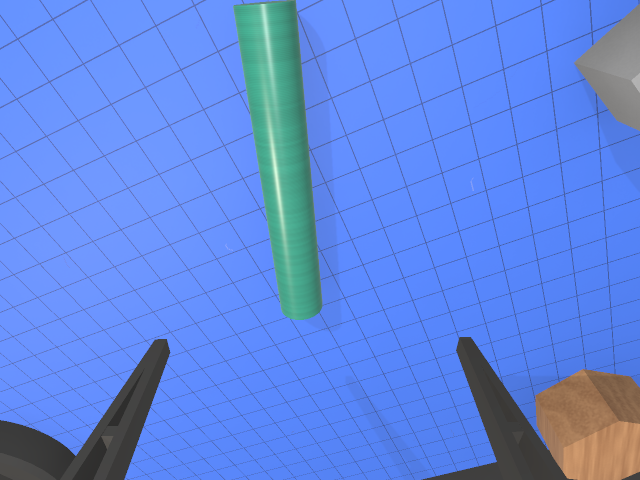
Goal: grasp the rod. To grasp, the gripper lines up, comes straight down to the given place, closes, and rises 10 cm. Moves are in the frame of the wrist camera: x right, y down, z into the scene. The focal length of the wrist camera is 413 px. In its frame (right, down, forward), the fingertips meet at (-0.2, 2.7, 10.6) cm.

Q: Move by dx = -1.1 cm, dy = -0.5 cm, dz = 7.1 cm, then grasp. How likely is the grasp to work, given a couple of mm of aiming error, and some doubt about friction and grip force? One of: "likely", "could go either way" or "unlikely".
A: likely

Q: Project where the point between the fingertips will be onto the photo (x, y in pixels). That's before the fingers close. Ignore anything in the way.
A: (291, 290)

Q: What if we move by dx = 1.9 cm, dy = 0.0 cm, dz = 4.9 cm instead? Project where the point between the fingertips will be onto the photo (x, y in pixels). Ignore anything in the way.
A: (367, 311)
